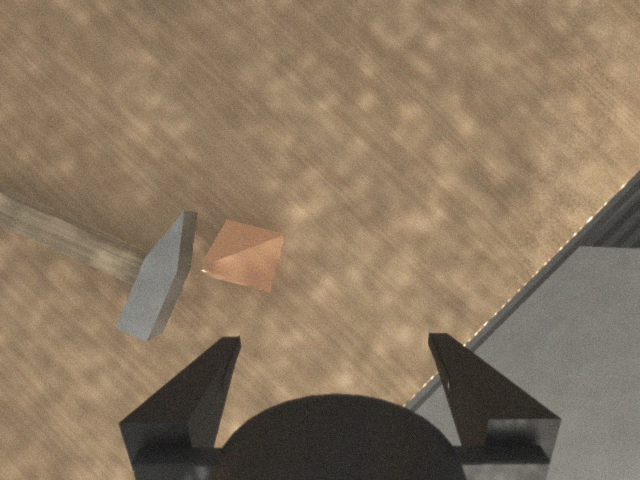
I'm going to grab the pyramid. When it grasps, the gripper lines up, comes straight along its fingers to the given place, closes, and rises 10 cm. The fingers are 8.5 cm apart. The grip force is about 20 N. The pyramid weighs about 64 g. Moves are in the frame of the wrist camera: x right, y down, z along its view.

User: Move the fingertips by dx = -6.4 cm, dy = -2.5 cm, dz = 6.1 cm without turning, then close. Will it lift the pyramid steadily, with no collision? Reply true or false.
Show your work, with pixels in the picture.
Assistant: Open fingertips: [160, 273] and [295, 270]
Their height above the table: 4.8 cm
Way in: clear.
The fingers overlap it by 1.7 cm from their tips.
Width at the pads: 2.5 cm
Once gripped, the pads press on it about 20° from head-on.
Weight: about 64 g
Center of mass: [240, 258]
The pads can hold that.
Answer: true
